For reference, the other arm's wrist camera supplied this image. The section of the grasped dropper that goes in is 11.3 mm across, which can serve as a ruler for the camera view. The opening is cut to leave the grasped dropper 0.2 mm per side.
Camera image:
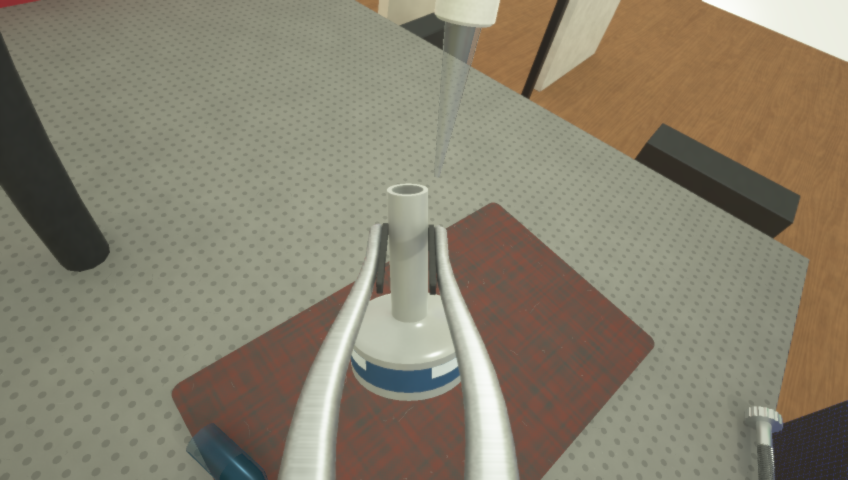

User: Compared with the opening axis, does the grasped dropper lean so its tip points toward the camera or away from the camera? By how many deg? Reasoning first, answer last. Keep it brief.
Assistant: If it were straight, the grasped dropper would be seen about 75° from end-on
It's seen about 63° from end-on
Its tail end leans 75 - 63 = 12° toward the camera, so its tip points away from the camera
=> away, 12 degrees
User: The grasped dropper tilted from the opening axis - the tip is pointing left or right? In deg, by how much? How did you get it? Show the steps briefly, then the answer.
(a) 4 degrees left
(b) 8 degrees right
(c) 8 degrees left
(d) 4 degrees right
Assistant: Tip at (436, 176)
50 mm back along its center line: (462, 29)
If it were straight, that would be at (438, 24)
The difference has a component of 22.3 px right
At about 3.21 px/mm, that's 22.3 / 3.21 = 6.9 mm
Its tail end leans asin(6.9 / 50) = 8° that way, so its tip points left
=> c
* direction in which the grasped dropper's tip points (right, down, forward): [-0.13, 0.80, 0.59]
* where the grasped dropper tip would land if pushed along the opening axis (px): (436, 187)
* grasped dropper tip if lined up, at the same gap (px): (407, 178)
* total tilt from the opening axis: 15 degrees
